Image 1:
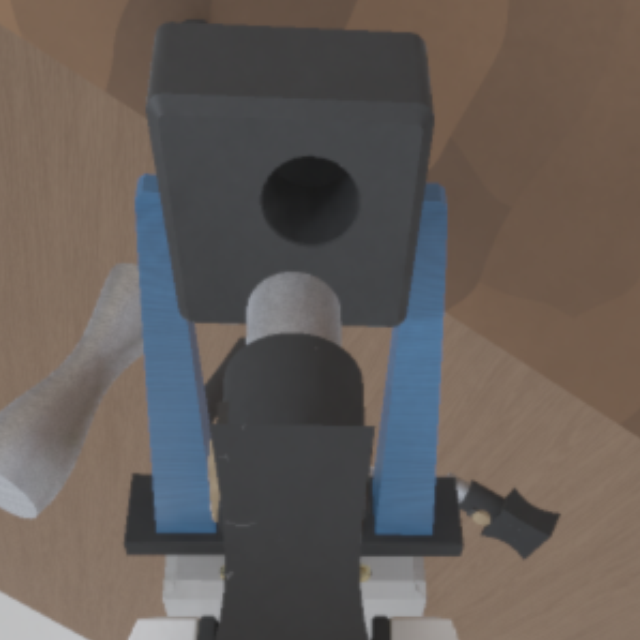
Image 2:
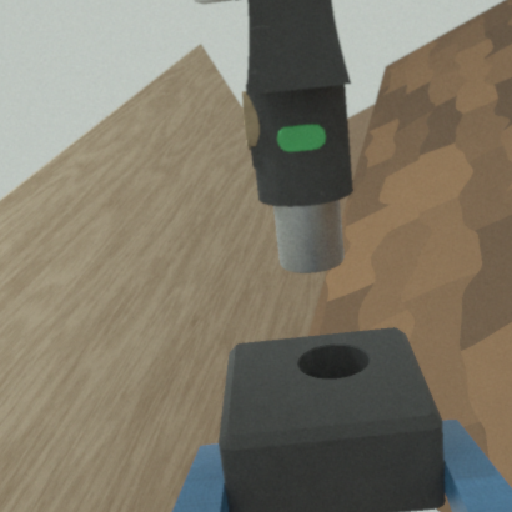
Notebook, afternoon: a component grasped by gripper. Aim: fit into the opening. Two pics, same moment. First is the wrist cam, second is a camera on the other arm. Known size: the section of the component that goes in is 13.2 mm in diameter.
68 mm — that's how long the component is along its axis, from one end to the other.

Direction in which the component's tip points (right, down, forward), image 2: [0.10, 0.95, 0.31]
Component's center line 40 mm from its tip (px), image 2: (292, 60)
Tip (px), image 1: (294, 308)
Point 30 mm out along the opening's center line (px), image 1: (312, 349)

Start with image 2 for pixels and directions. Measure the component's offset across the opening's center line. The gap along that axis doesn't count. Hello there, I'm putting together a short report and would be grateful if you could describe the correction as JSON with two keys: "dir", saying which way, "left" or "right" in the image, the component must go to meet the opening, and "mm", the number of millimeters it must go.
{"dir": "right", "mm": 2.5}

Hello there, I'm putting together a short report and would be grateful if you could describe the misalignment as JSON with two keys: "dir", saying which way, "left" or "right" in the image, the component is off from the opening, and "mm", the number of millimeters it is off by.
{"dir": "left", "mm": 2.5}
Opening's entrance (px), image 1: (310, 203)
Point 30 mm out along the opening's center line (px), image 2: (321, 226)

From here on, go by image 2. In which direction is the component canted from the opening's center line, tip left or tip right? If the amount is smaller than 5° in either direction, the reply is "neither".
neither
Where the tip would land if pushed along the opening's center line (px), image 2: (321, 361)
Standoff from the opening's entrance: 22.6 mm
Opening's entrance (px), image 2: (333, 360)
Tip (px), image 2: (312, 262)
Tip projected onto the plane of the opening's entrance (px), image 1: (294, 202)

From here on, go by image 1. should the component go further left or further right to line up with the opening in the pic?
further right

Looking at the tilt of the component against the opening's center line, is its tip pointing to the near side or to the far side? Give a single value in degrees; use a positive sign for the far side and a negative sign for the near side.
0.0
